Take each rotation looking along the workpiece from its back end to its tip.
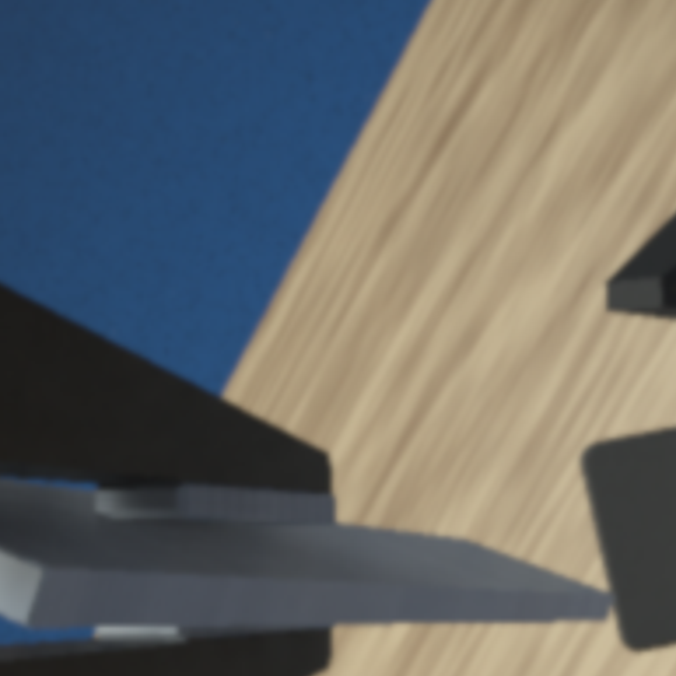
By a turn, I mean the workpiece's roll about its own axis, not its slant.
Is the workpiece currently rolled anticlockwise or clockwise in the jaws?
Clockwise
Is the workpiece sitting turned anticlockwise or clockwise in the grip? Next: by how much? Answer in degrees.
Clockwise, 18.8°
